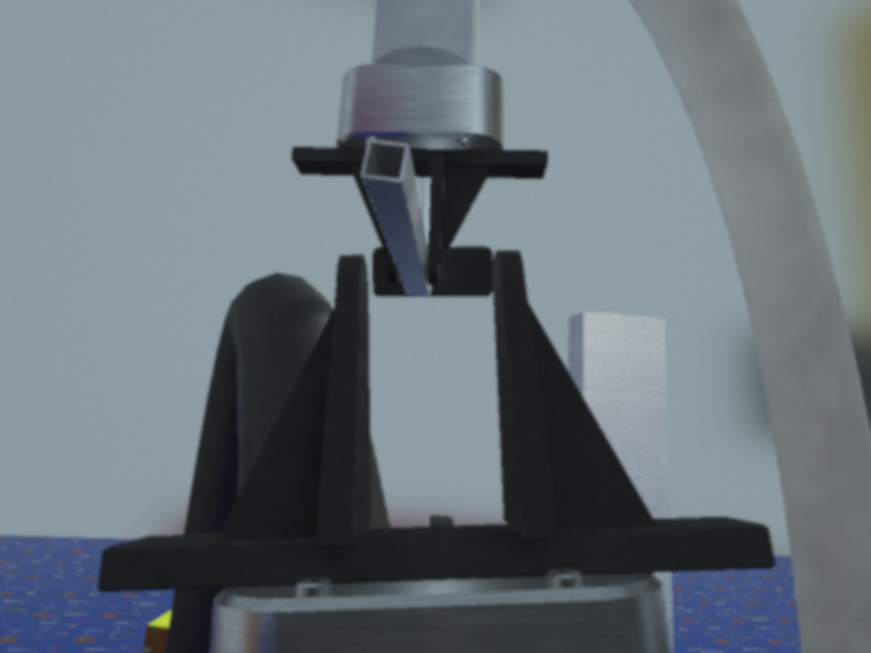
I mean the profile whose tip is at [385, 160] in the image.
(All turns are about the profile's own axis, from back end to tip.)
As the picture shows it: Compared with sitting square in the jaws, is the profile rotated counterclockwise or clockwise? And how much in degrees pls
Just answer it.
clockwise, 7 deg
